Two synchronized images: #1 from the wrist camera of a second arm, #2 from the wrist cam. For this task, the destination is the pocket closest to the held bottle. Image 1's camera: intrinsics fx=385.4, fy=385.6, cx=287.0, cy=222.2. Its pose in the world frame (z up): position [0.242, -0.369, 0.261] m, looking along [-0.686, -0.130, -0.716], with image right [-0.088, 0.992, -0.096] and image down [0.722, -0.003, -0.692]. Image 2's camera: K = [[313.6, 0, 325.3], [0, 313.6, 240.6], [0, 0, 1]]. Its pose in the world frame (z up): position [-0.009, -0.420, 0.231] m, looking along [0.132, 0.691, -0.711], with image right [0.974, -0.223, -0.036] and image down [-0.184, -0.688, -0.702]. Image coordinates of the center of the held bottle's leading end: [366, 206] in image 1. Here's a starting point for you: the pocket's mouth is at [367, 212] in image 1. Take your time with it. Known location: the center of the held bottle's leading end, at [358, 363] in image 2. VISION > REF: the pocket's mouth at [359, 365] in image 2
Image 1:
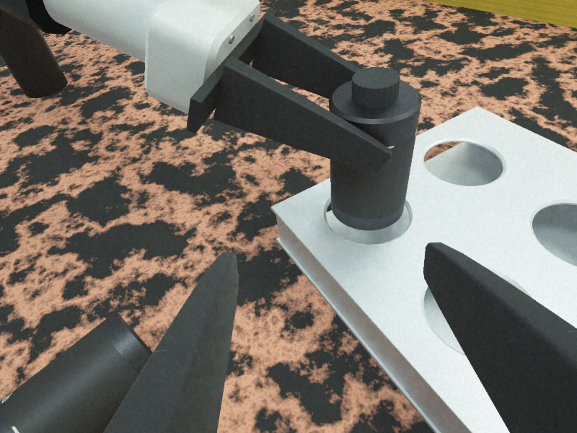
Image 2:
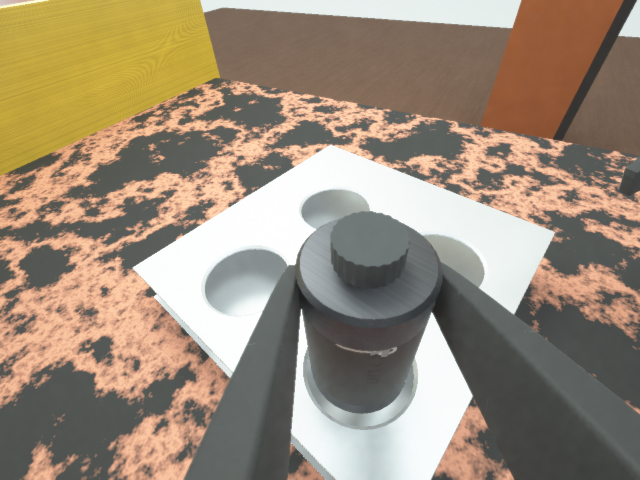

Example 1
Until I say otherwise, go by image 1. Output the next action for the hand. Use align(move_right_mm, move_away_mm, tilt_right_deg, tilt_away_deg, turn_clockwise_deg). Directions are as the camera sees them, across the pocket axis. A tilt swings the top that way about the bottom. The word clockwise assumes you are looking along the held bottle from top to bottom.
align(0.7, -1.1, 0, 0, 0)
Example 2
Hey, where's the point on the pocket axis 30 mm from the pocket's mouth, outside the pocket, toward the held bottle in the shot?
[369, 182]
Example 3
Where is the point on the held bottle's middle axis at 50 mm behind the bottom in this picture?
[370, 153]
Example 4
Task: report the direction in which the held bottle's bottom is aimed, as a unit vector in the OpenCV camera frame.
[0.10, 0.69, 0.72]
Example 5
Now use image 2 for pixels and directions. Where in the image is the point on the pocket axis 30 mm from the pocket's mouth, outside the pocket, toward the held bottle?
[361, 341]
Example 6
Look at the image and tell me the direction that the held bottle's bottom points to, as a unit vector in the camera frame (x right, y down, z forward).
[0.04, 0.70, 0.71]
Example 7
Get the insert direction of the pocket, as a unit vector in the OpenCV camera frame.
[0.04, 0.70, 0.71]
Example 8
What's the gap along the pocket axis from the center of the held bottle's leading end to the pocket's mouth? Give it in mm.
5.2 mm
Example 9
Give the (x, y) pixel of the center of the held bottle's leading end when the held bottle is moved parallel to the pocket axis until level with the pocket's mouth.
[358, 366]
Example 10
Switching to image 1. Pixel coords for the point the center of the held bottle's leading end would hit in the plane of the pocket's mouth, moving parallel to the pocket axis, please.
[366, 210]
